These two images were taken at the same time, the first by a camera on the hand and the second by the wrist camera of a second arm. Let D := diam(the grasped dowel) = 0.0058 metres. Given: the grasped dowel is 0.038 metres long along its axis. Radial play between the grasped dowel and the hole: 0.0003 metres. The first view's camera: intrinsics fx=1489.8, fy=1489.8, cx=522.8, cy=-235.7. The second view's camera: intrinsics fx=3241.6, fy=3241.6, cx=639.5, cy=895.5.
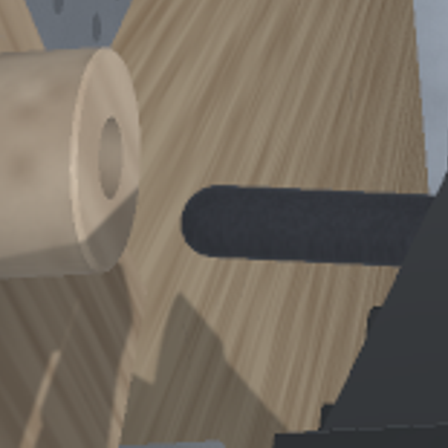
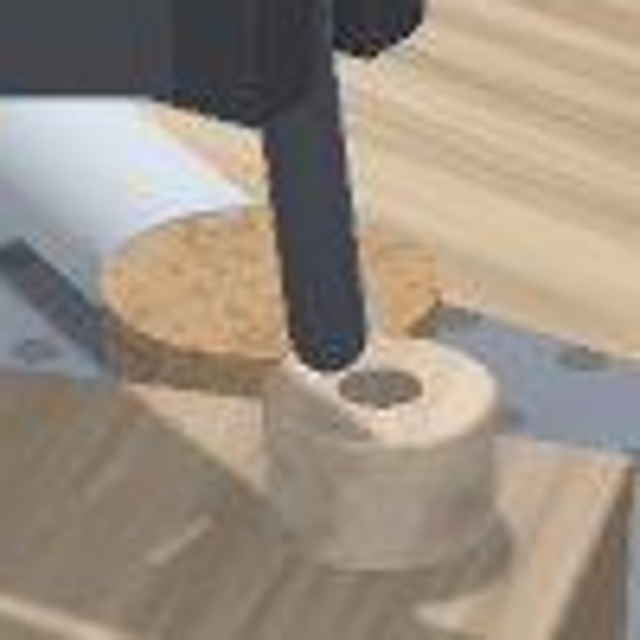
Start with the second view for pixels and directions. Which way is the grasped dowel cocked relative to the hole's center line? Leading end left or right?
right
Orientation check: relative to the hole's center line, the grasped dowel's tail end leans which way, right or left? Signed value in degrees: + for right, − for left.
-6
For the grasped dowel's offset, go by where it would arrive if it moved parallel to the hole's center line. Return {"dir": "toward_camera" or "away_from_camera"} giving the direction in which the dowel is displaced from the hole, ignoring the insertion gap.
{"dir": "toward_camera"}
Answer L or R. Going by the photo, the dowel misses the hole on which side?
L
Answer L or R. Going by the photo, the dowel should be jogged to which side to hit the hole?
R
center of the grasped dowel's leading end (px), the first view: [182, 219]
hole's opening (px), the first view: [110, 157]
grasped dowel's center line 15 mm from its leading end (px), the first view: [360, 227]
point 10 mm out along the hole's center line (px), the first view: [233, 151]
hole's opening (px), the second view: [380, 387]
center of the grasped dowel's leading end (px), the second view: [332, 368]
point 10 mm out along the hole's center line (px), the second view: [379, 266]
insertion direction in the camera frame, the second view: [-0.04, 0.80, 0.60]
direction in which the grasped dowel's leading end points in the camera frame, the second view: [0.06, 0.80, 0.60]
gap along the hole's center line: 4.7 mm
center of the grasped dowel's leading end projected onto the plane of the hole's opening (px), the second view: [333, 425]
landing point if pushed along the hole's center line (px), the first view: [126, 222]
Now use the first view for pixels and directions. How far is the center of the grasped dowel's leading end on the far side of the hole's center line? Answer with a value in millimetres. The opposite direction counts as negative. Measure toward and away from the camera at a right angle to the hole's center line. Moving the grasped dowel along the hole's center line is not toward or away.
4.6
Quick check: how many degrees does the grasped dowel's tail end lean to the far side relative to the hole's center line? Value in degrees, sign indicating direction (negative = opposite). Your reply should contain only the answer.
-2
